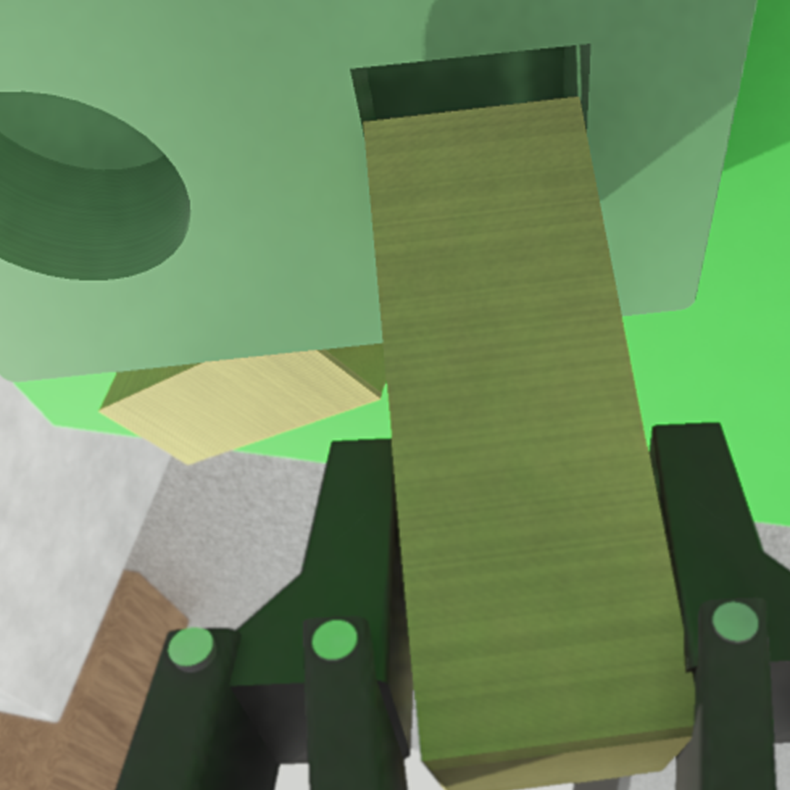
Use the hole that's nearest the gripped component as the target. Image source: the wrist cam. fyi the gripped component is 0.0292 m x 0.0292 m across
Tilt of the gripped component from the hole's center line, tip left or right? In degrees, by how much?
Left, 1°
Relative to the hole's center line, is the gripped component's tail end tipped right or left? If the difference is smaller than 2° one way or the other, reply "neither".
neither
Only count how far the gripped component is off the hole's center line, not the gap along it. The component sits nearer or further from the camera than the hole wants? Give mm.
Further, 2 mm.
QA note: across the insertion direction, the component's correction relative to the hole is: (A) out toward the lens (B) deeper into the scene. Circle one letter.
A
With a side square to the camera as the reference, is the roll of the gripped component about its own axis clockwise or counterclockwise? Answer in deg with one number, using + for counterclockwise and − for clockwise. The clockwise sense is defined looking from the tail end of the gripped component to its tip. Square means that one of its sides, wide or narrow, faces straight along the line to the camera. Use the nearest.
-2
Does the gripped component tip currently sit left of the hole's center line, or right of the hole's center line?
Left
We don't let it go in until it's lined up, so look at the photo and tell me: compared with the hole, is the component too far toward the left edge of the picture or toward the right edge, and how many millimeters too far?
Toward the left edge, 1 mm
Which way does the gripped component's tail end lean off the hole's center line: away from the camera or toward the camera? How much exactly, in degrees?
Away, 5°
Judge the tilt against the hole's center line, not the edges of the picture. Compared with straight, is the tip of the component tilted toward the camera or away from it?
The tip is tilted 5° toward the camera.
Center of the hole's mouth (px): (478, 152)
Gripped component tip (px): (477, 180)
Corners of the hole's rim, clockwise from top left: (349, 68), (591, 43), (583, 220), (386, 241)
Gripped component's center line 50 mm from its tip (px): (520, 485)
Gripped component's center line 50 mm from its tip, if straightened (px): (514, 469)
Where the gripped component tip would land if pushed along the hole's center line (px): (475, 165)
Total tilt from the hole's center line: 5°
